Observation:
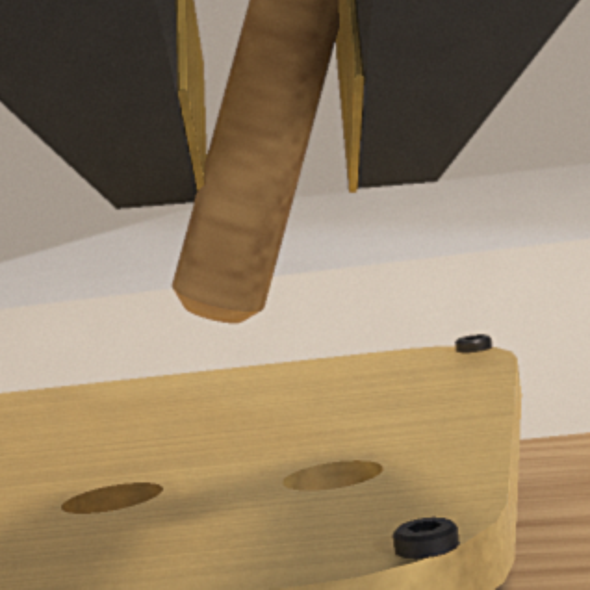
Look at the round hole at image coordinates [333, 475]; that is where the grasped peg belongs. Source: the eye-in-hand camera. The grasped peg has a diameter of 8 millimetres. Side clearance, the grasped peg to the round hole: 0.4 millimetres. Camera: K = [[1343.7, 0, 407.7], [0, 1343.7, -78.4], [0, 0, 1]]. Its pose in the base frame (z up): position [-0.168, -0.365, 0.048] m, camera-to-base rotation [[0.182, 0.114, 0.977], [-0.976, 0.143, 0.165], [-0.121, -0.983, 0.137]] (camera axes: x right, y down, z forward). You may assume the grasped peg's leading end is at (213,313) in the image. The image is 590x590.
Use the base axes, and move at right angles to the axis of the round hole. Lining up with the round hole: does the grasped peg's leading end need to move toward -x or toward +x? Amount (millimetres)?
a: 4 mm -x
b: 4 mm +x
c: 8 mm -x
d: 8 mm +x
d
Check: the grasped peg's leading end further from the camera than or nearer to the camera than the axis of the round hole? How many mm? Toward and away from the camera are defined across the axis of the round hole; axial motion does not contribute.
6 mm nearer
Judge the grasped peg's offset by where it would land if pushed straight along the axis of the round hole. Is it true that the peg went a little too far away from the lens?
No
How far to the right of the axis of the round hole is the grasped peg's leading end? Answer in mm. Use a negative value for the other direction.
-9
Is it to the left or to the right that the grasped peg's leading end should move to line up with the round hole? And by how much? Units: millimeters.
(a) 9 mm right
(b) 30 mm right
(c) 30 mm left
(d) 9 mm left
a
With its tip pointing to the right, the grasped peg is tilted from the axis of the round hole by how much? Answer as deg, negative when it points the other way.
-21
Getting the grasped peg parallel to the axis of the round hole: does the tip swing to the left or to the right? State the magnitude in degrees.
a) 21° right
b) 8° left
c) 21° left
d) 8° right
a
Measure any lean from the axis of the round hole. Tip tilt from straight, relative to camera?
5° away from the camera.
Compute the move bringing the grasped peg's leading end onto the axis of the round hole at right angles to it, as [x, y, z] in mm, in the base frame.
[8.2, -6.5, 0.0]
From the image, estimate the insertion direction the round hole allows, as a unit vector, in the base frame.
[0.00, 0.00, -1.00]
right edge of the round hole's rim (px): (383,467)
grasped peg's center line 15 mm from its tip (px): (261,137)
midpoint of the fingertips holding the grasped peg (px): (274,126)
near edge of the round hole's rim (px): (336,488)
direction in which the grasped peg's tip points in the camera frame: [-0.25, 0.96, -0.09]
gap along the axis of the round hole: 16 mm
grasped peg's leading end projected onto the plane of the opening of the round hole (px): (232,509)
